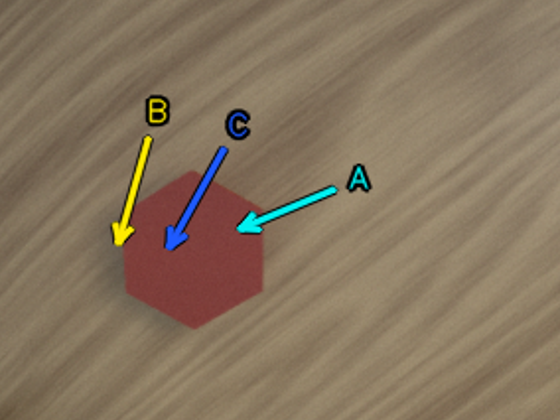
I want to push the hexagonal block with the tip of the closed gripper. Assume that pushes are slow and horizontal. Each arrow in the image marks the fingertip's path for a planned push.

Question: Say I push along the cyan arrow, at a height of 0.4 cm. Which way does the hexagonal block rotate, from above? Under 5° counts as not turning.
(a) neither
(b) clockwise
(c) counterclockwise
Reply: a
